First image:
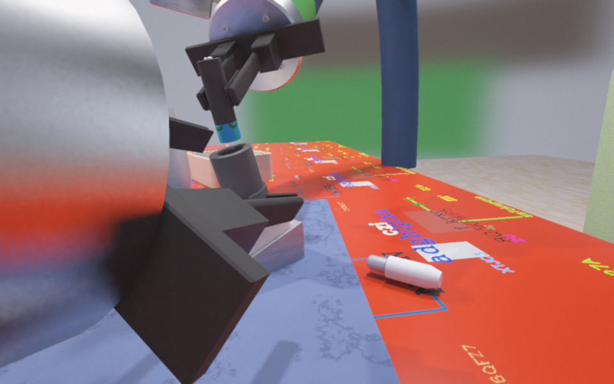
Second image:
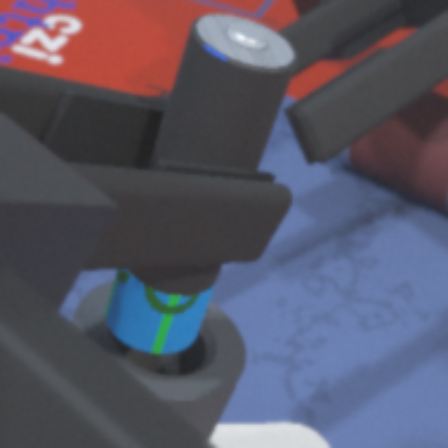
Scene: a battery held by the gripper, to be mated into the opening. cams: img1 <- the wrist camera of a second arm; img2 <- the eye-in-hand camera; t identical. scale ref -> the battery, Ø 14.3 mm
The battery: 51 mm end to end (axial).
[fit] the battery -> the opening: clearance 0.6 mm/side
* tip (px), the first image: (230, 140)
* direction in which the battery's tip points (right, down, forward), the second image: [-0.38, 0.77, 0.51]
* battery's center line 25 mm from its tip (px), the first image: (220, 102)
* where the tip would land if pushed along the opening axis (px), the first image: (233, 148)
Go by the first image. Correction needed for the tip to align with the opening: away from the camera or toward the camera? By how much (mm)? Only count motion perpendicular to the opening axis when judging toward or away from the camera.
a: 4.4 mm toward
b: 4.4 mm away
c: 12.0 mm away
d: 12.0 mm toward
a
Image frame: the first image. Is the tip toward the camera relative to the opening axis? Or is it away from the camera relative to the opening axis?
away
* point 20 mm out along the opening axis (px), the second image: (203, 241)
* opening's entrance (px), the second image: (163, 335)
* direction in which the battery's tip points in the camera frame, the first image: [0.17, 0.91, 0.38]
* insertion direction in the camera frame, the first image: [0.21, 0.89, 0.40]
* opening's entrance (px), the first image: (230, 150)
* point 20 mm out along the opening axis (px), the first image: (220, 120)
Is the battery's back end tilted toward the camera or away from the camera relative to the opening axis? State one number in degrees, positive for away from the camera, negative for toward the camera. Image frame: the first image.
+1
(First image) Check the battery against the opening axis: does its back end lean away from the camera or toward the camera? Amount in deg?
1 deg away
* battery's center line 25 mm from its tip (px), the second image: (194, 193)
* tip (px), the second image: (151, 322)
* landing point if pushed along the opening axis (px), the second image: (141, 347)
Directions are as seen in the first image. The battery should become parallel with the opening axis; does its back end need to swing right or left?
left
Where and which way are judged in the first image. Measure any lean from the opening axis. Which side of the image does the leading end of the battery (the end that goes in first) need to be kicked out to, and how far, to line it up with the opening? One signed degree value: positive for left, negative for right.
-3°
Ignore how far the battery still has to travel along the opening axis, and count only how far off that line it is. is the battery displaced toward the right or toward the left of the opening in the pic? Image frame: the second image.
toward the left
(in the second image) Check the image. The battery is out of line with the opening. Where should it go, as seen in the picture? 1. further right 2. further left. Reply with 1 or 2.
1
